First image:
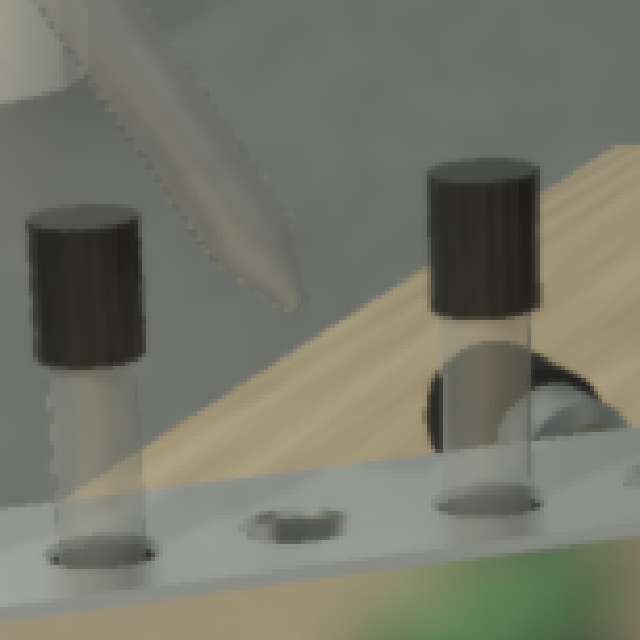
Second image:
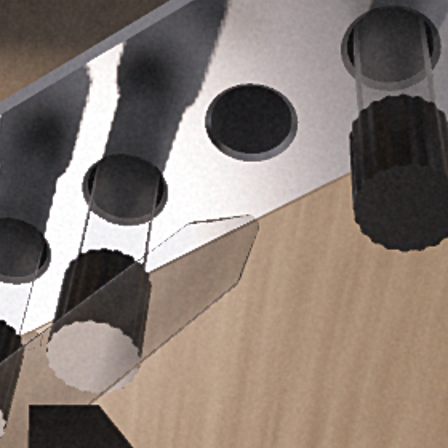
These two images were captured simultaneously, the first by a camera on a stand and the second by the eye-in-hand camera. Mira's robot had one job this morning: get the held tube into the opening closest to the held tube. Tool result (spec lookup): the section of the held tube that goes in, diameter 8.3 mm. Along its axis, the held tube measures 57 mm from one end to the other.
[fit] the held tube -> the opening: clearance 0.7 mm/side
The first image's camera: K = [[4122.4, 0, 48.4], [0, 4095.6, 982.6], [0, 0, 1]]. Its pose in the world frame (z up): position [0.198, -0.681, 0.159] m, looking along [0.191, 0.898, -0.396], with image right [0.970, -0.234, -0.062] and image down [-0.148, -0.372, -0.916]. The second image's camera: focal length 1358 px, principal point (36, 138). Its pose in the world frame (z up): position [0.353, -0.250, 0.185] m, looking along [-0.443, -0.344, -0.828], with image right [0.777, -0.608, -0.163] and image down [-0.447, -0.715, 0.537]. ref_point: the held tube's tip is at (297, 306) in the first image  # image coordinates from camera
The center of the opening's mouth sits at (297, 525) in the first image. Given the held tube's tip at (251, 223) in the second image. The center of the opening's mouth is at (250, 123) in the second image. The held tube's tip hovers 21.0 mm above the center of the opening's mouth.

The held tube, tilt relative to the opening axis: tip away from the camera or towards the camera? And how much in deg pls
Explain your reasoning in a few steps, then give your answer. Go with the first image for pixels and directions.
If it were straight, the held tube would be seen about 76° from end-on
It's seen about 88° from end-on
Its rear end leans 88 - 76 = 12° away from the camera, so its tip points towards the camera
=> towards, 12°

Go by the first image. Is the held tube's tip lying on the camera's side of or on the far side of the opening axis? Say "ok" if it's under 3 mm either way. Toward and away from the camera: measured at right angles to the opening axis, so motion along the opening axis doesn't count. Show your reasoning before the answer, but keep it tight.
The first image: tip at (297, 306), opening at (297, 525)
The second image: tip at (251, 223), opening at (250, 123)
Let g be the gap along the axis, d the offset away from the first image's camera, and s the offset to the right in the first image
s ≈ 0.8 mm
In the first image it looks 20.2 mm out along the axis: 0.96 g + 0.3 d = 20.2
In the second image it looks 10.8 mm out along the axis: 0.53 g - 0.8 d - 0.29 s = 10.8
Solving: g = 21.0 mm, d = 0.1 mm
=> ok

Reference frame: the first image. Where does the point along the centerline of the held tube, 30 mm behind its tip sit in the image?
(112, 35)

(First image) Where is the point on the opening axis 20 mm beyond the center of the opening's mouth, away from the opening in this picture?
(289, 318)

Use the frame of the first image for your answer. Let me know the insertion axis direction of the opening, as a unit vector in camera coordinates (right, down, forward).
[0.06, 0.92, 0.40]

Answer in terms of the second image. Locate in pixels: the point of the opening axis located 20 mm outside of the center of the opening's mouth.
(245, 220)

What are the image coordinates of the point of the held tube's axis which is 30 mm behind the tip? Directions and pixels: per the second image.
(65, 368)

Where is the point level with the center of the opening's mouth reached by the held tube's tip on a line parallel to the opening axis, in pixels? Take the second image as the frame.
(257, 120)

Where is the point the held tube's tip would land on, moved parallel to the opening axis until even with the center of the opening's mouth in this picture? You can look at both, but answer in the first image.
(306, 524)
